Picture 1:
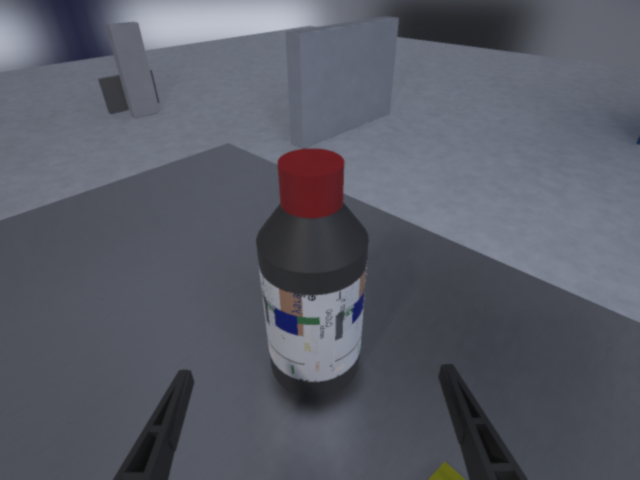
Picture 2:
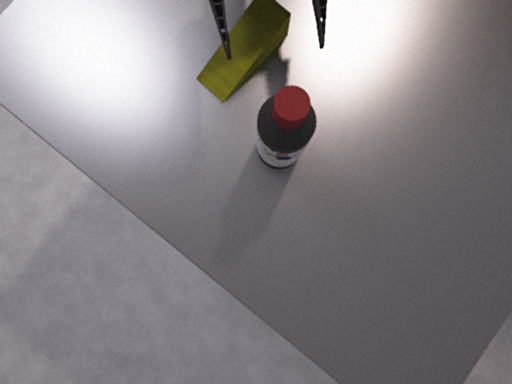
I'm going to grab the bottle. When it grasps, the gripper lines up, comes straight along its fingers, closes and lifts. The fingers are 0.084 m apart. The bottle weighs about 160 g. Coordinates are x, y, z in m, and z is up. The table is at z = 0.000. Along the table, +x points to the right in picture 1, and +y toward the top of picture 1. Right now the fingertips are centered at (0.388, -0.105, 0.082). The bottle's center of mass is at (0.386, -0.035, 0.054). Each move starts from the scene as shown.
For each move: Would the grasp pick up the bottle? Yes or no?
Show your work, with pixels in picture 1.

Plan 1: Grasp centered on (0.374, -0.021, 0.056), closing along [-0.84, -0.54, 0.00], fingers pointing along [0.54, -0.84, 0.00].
Open fingertips: (221, 302) and (354, 247)
Their height above the table: 0.056 m
Way in: clear.
The fingers overlap it by 0.008 m from their tips.
They only catch its edge, so the first finger pushes it aside.
Answer: No

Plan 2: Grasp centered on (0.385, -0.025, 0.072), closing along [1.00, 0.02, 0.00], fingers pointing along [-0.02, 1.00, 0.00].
Open fingertips: (230, 254) and (392, 251)
Their height above the table: 0.072 m
Way in: clear.
The fingers overlap it by 0.037 m from their tips.
Width at the pads: 0.052 m
Once gripped, the pads press on it head-on.
Weight: about 160 g
Center of mass: (313, 292)
The pads can hold that.
Answer: Yes

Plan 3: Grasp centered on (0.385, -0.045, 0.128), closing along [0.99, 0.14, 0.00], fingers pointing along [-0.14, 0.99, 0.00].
Open fingertips: (200, 180) and (411, 166)
Their height above the table: 0.128 m
Way in: clear.
The fingers overlap it by 0.004 m from their tips.
They meet a corner or a slope.
That's too steep for friction to hold.
Answer: No

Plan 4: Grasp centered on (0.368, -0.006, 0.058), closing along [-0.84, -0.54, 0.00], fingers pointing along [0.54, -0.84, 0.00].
Open fingertips: (213, 279) and (341, 230)
Their height above the table: 0.058 m
Way in: clear.
Between the pads: nothing. They close 0.007 m short of it.
Answer: No

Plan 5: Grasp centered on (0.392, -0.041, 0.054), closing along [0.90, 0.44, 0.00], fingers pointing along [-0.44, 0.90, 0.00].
Open fingertips: (245, 329) and (392, 277)
Their height above the table: 0.054 m
Way in: clear.
The fingers overlap it by 0.018 m from their tips.
Width at the pads: 0.048 m
Once gripped, the pads press on it about 20° from head-on.
Weight: about 160 g
Center of mass: (313, 292)
The pads can hold that.
Answer: Yes

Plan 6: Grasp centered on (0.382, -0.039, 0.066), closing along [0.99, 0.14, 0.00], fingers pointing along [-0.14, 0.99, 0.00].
Open fingertips: (219, 289) and (386, 273)
Their height above the table: 0.066 m
Way in: clear.
The fingers overlap it by 0.023 m from their tips.
Width at the pads: 0.052 m
Once gripped, the pads press on it about 10° from head-on.
Weight: about 160 g
Center of mass: (313, 292)
The pads can hold that.
Answer: Yes
